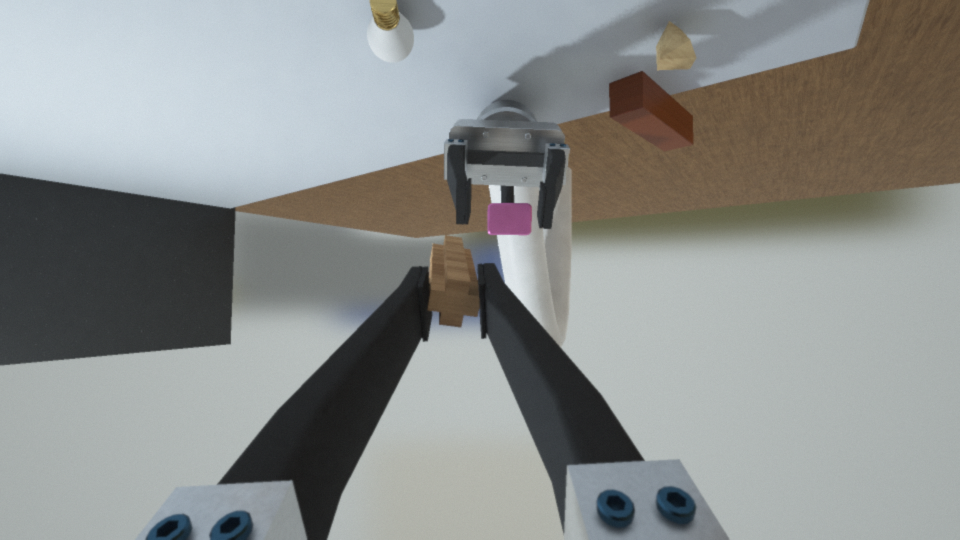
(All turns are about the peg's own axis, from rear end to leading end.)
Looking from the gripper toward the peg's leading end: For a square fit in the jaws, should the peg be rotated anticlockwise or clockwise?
Anticlockwise
